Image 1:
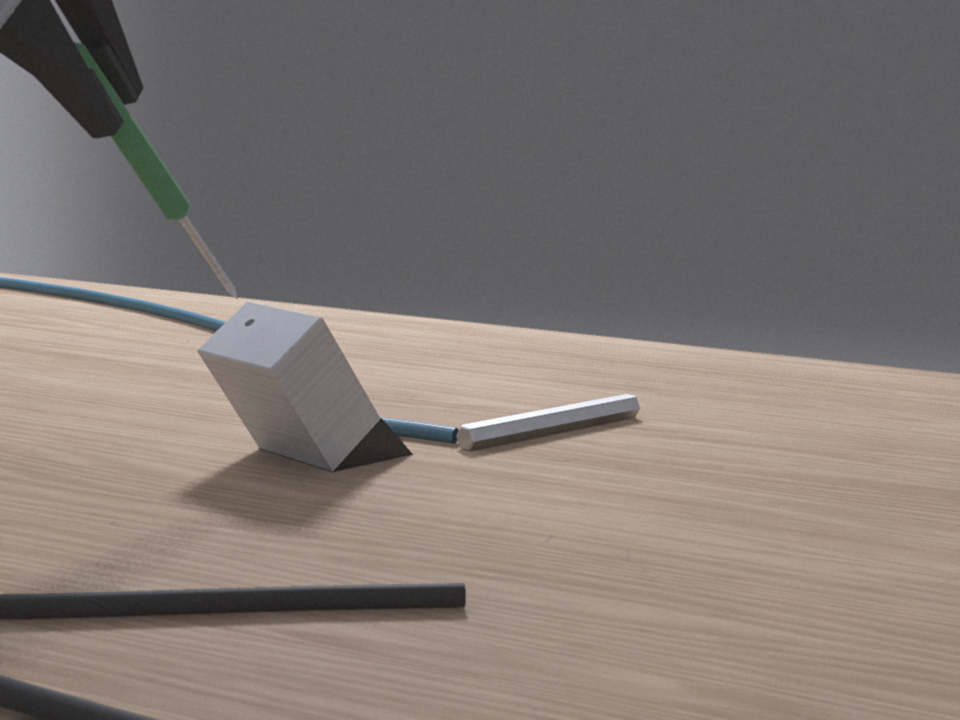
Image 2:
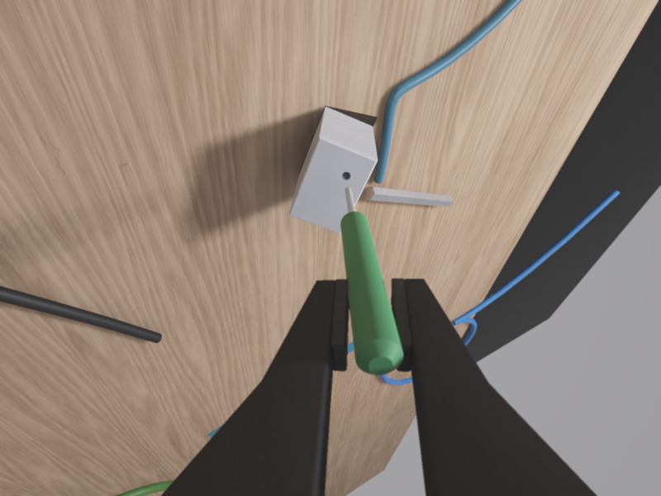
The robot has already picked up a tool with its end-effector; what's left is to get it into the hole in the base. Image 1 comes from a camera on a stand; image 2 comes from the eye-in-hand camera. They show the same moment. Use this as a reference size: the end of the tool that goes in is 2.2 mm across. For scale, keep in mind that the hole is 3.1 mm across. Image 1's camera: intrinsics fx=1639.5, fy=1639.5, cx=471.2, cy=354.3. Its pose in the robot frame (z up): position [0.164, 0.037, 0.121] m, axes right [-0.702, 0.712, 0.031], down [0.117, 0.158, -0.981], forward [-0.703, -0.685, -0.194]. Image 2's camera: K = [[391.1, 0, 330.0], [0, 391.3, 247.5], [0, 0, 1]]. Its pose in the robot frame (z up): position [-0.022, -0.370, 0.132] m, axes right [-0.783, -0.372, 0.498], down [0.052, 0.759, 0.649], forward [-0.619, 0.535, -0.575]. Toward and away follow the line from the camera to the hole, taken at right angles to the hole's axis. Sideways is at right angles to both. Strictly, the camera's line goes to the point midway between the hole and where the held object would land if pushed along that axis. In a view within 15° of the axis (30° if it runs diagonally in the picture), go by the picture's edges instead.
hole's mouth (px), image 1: [249, 322]
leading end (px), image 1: [237, 299]
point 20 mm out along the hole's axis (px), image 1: [215, 267]
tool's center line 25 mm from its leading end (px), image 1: [188, 226]
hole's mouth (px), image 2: [346, 176]
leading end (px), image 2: [347, 187]
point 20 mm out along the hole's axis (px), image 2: [345, 202]
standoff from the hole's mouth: 8.2 mm
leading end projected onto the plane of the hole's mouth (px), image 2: [347, 177]
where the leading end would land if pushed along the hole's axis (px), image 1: [251, 321]

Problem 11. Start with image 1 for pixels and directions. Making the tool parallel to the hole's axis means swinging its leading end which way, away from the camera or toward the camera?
away

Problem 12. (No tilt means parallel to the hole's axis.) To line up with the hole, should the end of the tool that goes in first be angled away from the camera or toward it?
away

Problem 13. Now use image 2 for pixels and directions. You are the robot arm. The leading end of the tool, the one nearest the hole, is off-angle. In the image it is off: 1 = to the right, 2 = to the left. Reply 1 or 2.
2

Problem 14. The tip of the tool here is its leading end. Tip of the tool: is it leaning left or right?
Left.
